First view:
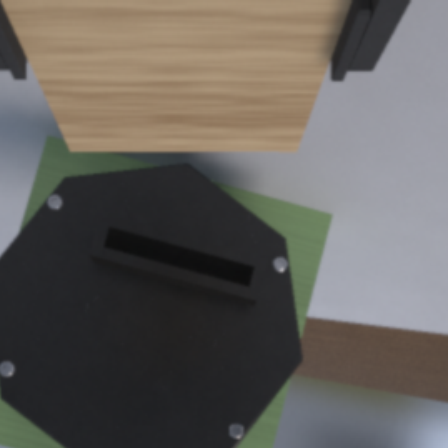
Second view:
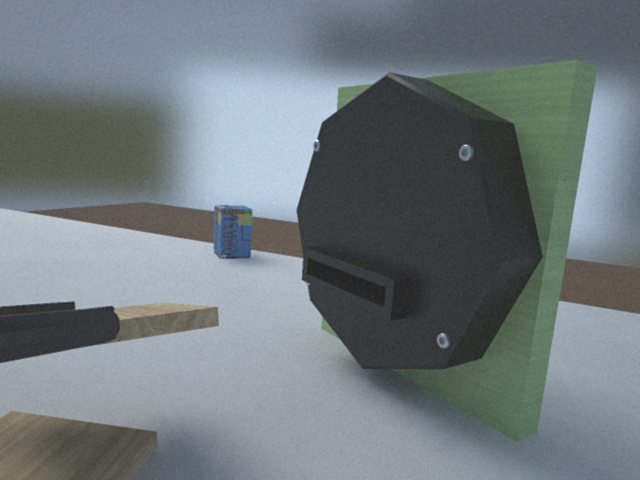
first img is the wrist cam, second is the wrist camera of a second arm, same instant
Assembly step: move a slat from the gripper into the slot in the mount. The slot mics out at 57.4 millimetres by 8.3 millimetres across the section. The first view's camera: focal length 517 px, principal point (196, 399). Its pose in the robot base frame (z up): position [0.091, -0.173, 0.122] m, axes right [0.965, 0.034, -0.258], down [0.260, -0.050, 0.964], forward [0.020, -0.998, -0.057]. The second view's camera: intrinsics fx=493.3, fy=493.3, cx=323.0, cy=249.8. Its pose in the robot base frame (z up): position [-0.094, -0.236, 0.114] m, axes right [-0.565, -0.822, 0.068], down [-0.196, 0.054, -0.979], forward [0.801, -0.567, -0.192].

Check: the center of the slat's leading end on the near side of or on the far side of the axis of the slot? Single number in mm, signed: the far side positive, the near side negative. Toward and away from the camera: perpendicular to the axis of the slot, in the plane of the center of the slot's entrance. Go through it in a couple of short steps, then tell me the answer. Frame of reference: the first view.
The first view: leading end at (183, 139), slot at (179, 256)
The second view: leading end at (186, 312), slot at (342, 279)
Let g be the gap along the axis, d the offset away from the first view's camera, and s the offset to the right in the first view
s ≈ 0.9 mm
In the first view it looks 27.6 mm out along the axis: 0.31 g + 0.95 d - 0.01 s = 27.6
In the second view it looks 57.5 mm out along the axis: 0.81 g + 0.04 d + 0.59 s = 57.5
Solving: g = 70.0 mm, d = 6.2 mm
So: 6.2
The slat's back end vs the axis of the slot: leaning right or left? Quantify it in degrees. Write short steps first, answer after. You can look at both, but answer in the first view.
Leading end at (183, 139)
30 mm back along its center line: (179, 50)
If it were straight, that would be at (185, 50)
The difference has a component of 5.8 px left
At about 5.38 px/mm, that's 5.8 / 5.38 = 1.1 mm
Its back end leans asin(1.1 / 30) = 2° that way, so its leading end points right
So: 2 degrees left
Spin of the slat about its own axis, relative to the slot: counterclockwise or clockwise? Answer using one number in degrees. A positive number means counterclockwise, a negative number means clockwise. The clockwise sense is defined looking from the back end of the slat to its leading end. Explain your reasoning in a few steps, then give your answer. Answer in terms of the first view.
Across its leading end, its midline runs from (70, 139) to (296, 140)
Matched to the slot, that would run from (74, 111) to (293, 168)
So it's rolled about 15° counterclockwise
So: 15
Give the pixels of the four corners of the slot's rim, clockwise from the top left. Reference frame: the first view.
(109, 226), (254, 266), (249, 287), (103, 247)
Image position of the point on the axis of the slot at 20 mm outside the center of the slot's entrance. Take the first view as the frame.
(179, 237)
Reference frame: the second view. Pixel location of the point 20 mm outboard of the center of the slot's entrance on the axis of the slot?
(303, 284)
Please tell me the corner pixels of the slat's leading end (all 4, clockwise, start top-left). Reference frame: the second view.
(161, 302), (217, 306), (219, 325), (162, 317)
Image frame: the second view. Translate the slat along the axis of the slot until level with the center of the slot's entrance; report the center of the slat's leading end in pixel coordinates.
(341, 292)
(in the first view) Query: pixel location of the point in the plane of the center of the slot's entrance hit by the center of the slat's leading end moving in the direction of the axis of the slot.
(181, 242)
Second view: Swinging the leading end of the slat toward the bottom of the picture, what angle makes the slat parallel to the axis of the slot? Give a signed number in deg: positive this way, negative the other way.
0
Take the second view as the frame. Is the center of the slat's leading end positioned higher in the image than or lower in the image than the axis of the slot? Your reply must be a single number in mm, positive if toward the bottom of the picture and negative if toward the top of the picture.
5.6
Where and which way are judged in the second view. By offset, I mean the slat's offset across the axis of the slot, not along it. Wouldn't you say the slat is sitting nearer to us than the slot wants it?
No
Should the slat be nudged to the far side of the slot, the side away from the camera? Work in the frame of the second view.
No
